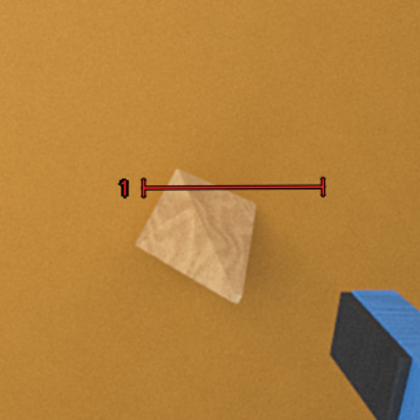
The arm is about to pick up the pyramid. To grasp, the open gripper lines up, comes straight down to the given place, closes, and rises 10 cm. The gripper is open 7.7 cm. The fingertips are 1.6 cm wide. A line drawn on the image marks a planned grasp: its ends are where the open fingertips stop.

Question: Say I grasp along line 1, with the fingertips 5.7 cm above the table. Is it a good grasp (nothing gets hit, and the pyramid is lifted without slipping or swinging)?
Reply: No.
